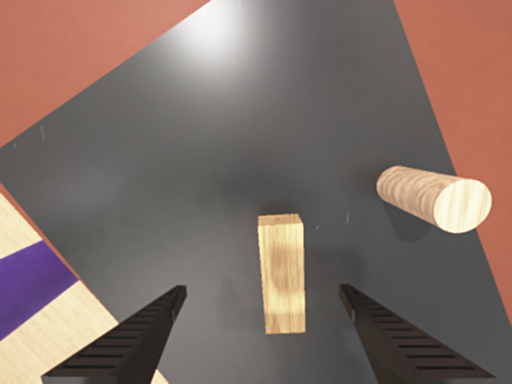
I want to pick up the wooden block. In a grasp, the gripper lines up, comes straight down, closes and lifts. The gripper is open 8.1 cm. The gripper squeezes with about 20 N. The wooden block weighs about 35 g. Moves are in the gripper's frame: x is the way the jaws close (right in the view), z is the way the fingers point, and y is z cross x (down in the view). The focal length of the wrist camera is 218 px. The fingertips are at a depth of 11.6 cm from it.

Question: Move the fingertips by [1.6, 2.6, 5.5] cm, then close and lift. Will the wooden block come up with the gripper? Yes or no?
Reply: Yes

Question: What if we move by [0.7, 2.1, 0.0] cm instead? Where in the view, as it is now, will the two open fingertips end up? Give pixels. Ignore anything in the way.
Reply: [202, 322] and [348, 322]

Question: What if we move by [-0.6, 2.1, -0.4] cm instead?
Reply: [176, 327] and [326, 327]

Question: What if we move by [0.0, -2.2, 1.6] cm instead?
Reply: [192, 239] and [331, 238]

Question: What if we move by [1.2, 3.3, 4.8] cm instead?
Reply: [226, 285] and [329, 285]

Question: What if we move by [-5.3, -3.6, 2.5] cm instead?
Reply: [110, 212] and [241, 211]

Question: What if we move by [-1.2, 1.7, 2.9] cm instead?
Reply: [186, 283] and [304, 282]

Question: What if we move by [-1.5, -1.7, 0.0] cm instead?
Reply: [156, 262] and [311, 261]
